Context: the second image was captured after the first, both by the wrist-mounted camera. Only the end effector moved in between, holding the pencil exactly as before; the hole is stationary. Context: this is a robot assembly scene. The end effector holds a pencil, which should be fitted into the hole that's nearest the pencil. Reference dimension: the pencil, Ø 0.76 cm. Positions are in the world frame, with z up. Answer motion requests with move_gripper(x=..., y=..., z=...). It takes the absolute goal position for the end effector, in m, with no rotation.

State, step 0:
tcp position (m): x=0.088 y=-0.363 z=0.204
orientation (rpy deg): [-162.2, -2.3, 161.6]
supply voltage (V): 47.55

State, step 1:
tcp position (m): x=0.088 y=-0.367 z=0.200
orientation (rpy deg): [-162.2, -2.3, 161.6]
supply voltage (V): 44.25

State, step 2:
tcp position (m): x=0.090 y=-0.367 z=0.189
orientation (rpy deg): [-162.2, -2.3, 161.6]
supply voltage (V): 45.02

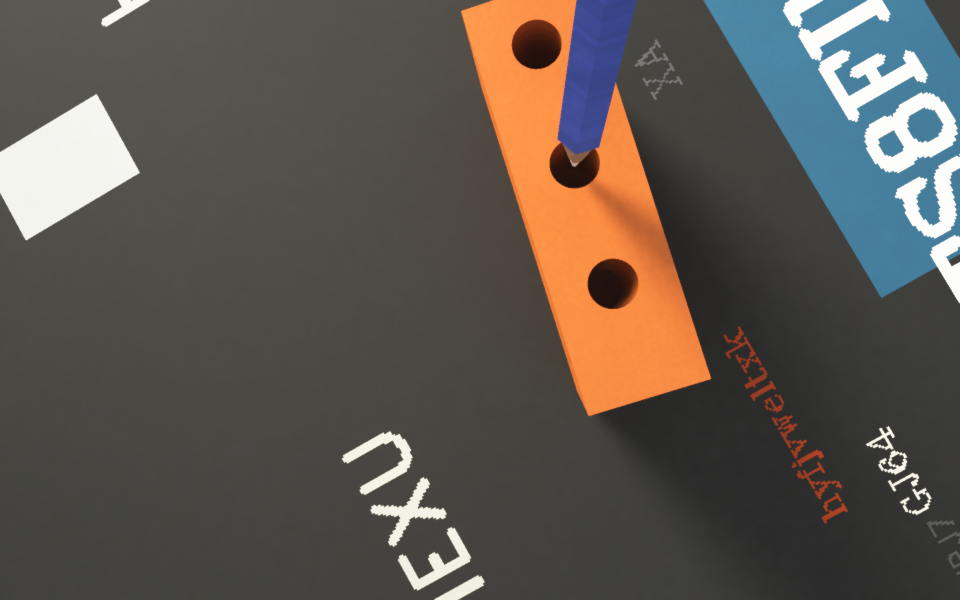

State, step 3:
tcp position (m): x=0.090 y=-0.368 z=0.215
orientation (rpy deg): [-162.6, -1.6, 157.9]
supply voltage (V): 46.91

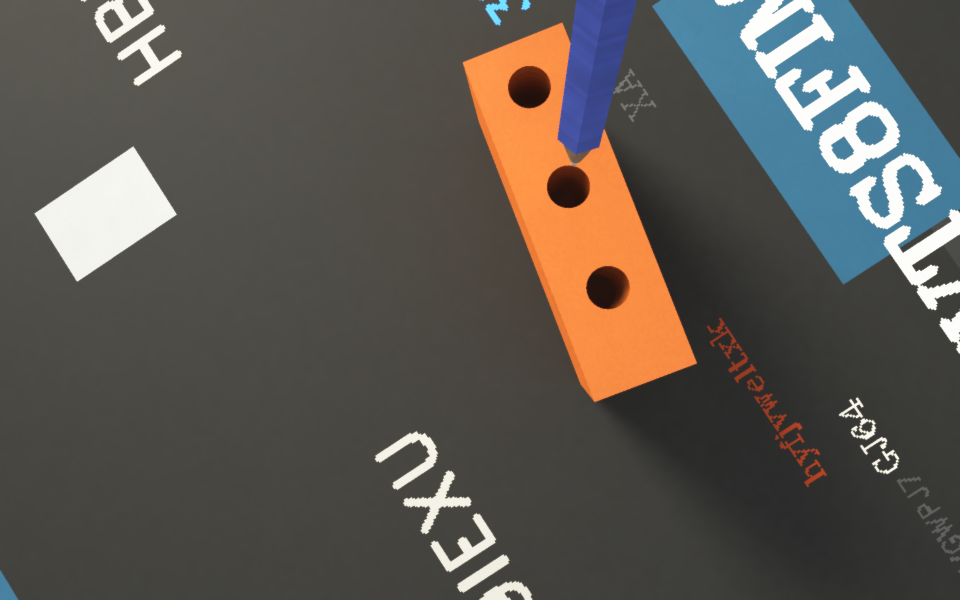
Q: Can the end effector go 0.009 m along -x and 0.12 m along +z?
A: move_gripper(x=0.081, y=-0.368, z=0.335)
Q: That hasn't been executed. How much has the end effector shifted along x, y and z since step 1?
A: x=0.002 y=-0.001 z=0.015
